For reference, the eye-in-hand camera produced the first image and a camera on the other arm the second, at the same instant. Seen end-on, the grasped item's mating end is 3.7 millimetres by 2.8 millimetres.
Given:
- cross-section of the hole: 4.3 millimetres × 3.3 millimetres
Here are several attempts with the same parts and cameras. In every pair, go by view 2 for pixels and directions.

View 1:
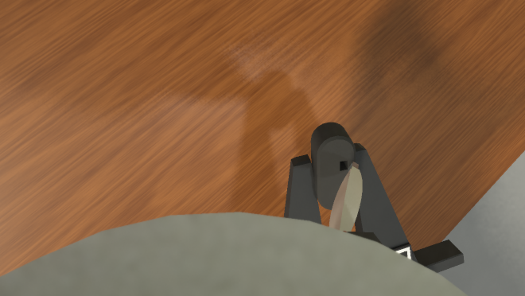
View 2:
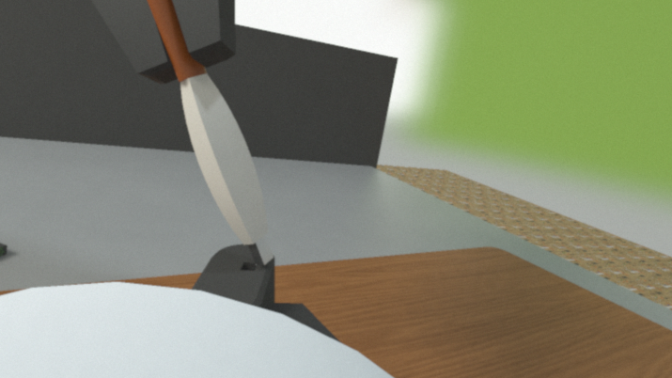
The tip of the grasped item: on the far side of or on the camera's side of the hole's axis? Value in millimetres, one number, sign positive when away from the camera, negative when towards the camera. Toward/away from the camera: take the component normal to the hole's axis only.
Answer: -0.8
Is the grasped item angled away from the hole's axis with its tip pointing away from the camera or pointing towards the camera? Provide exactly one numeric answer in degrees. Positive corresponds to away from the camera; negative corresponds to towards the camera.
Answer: -5
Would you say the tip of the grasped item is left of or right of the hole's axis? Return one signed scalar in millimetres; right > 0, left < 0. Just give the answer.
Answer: 3.8
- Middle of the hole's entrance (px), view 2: (249,265)
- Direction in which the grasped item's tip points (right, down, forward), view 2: [0.35, 0.93, 0.09]

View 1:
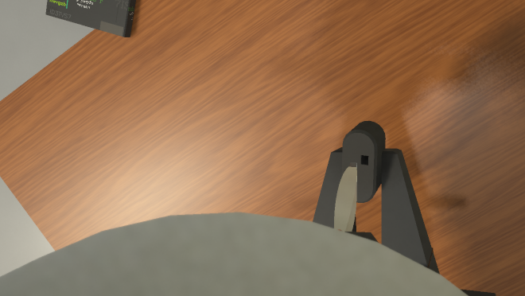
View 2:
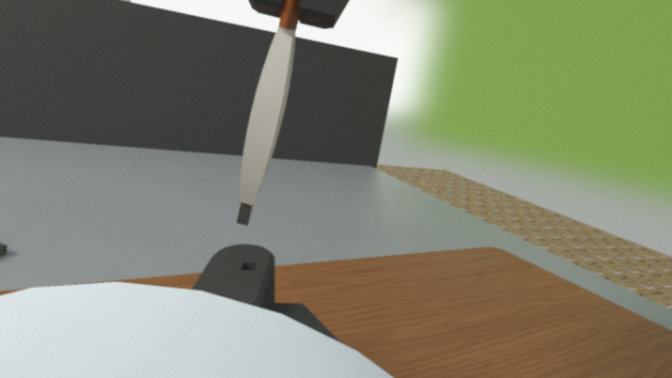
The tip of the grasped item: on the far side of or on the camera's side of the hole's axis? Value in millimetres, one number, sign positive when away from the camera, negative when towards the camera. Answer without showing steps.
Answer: 1.6
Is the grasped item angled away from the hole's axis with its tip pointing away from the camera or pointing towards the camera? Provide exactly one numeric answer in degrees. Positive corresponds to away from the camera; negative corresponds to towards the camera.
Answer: 8
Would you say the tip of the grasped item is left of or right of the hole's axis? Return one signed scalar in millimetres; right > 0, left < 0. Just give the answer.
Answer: -1.2
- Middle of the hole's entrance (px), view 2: (249,265)
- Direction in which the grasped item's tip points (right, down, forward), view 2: [-0.23, 0.94, 0.25]

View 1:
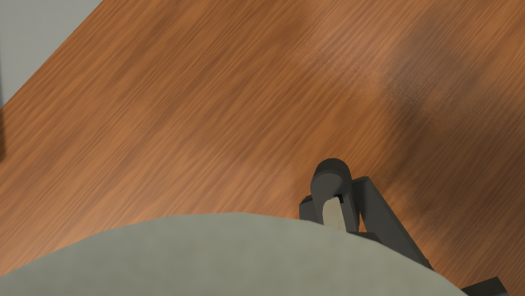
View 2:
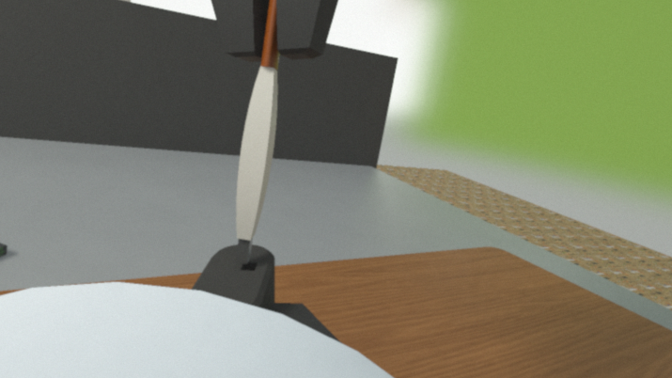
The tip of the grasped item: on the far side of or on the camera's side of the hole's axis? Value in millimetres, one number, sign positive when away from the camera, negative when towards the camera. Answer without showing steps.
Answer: 0.2
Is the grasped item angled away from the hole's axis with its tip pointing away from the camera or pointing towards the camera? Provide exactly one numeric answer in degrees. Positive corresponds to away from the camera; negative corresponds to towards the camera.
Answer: -7
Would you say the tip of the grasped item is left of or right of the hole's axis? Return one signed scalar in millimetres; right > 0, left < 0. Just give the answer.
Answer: -1.6
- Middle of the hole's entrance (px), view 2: (249,265)
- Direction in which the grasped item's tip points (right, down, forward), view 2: [-0.14, 0.99, 0.01]
